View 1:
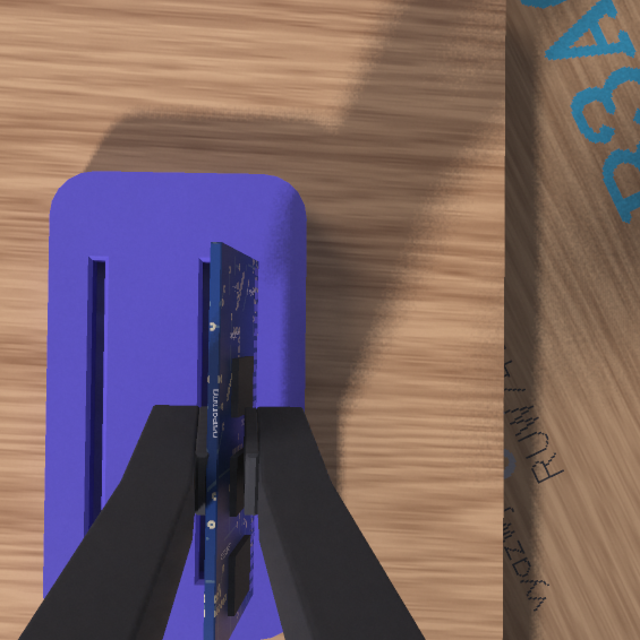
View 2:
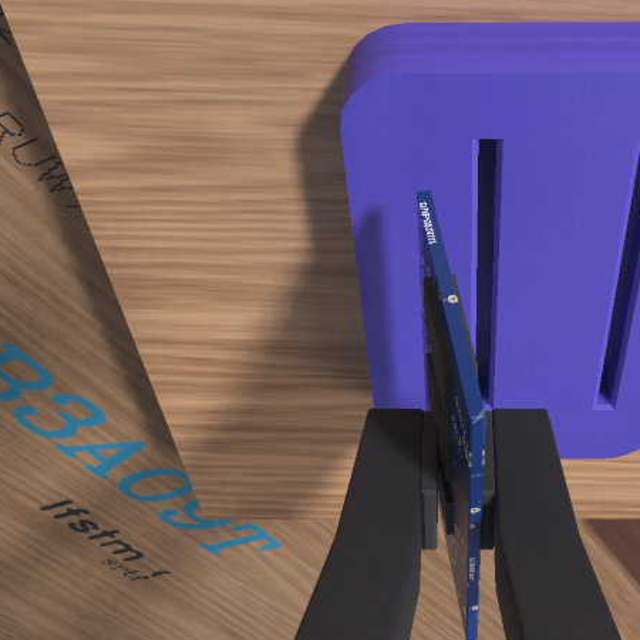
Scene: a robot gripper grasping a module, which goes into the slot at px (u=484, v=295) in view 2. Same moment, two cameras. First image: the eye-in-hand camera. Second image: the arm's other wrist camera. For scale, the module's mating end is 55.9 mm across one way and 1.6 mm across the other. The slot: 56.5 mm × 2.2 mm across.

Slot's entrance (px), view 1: (206,420)
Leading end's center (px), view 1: (251,426)
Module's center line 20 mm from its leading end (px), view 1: (229,441)
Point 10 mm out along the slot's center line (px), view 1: (205,426)
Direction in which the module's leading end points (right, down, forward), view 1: [0.15, 0.02, 0.99]
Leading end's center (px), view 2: (428,338)
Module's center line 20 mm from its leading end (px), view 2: (455,463)
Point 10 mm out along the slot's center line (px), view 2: (485,352)
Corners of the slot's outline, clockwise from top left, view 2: (478,144), (496,144), (488,407), (475,407)
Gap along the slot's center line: 7.8 mm
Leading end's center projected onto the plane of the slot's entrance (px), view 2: (429,294)
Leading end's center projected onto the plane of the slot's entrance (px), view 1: (250,422)
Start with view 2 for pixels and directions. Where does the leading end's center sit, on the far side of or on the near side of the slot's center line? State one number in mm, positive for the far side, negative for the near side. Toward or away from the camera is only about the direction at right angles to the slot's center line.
-0.2
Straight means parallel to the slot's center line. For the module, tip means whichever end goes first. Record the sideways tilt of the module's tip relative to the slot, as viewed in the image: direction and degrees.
Left, 11°
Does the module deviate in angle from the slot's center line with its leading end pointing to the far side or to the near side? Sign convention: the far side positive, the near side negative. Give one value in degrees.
0
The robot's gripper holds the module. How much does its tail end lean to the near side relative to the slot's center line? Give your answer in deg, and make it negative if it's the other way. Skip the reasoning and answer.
0
